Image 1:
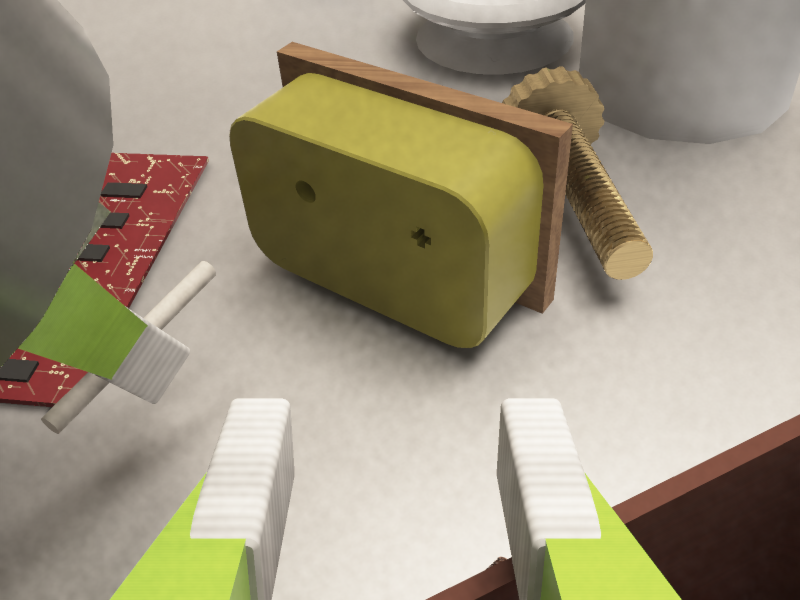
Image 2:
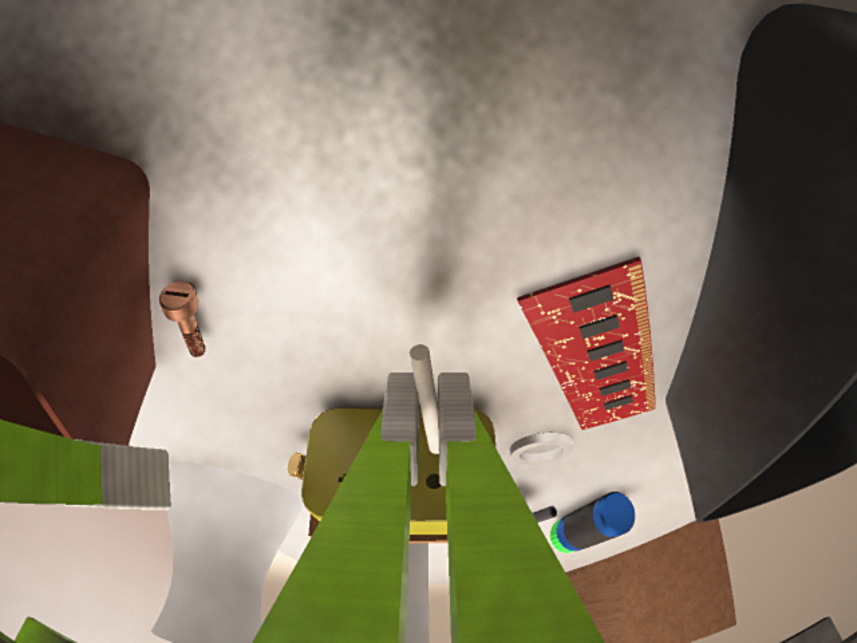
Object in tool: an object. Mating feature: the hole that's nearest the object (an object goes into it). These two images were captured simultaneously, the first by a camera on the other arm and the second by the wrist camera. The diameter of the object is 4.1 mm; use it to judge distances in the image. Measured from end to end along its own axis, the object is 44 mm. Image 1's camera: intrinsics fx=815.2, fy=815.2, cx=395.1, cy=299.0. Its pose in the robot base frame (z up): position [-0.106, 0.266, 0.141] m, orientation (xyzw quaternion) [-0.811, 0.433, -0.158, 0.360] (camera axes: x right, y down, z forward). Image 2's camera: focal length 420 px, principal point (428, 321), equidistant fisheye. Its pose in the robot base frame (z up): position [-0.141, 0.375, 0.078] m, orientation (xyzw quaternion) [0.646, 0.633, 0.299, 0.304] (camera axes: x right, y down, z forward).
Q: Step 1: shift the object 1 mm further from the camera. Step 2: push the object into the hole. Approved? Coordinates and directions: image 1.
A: No. That move goes the wrong way. Tilt the object's back end 5° toward the top of the picture, pivoting on its tip. Shift the object 1 mm nearer to the camera. Then push it straight in.
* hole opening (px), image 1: (305, 191)
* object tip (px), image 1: (208, 268)
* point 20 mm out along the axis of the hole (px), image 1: (245, 240)
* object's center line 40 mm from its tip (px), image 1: (65, 411)
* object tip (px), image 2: (436, 447)
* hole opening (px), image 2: (434, 481)
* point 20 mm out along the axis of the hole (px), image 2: (433, 461)
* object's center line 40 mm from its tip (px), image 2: (421, 363)
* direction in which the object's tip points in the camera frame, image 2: [0.09, 0.68, 0.73]
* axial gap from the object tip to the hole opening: 30 mm
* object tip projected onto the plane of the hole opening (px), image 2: (436, 479)
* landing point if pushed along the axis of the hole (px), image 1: (302, 192)
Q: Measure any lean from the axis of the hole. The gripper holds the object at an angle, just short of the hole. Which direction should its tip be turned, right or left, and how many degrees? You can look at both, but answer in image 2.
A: Left, 4 degrees
